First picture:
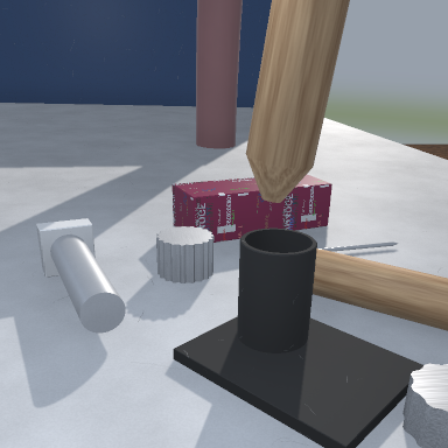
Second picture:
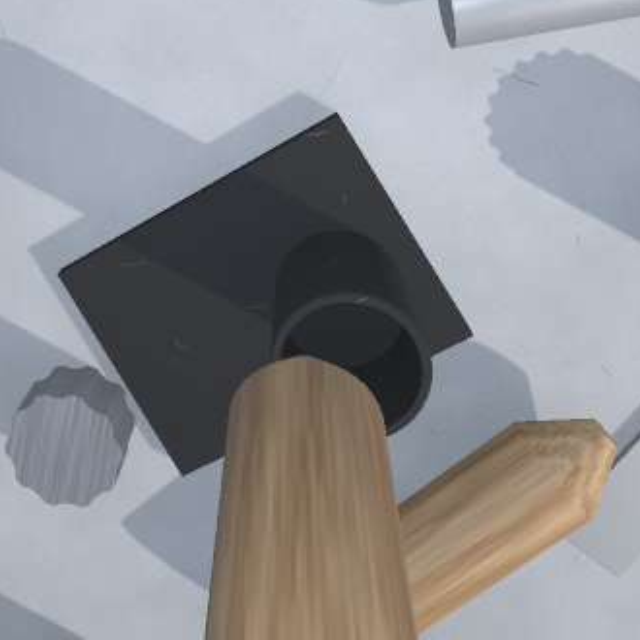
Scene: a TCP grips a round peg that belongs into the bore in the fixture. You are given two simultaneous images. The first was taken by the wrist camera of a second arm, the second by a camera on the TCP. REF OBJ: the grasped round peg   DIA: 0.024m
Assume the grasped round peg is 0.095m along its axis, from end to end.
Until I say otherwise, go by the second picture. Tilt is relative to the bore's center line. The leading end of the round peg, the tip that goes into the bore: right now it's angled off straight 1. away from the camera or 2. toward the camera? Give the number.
2

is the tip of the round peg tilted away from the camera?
no

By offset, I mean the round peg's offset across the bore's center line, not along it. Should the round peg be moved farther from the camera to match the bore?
Yes

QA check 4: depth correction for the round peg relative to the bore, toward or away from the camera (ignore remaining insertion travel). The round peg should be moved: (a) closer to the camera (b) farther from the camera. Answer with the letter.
b

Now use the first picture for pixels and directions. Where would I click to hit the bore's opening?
[278, 240]

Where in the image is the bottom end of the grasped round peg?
[271, 199]

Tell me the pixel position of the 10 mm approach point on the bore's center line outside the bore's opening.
[280, 216]

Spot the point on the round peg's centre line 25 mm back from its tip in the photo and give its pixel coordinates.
[285, 128]

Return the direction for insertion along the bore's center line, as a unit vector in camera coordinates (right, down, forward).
[-0.05, 0.91, 0.42]

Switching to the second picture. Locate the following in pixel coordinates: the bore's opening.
[349, 369]

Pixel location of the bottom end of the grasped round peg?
[304, 373]

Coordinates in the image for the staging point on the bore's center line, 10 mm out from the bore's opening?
[353, 392]

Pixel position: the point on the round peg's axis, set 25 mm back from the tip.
[306, 471]

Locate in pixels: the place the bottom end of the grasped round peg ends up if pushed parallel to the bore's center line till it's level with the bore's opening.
[303, 330]

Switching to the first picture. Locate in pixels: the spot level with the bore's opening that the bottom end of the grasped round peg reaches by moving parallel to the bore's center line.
[268, 249]

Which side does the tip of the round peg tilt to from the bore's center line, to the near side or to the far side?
near side
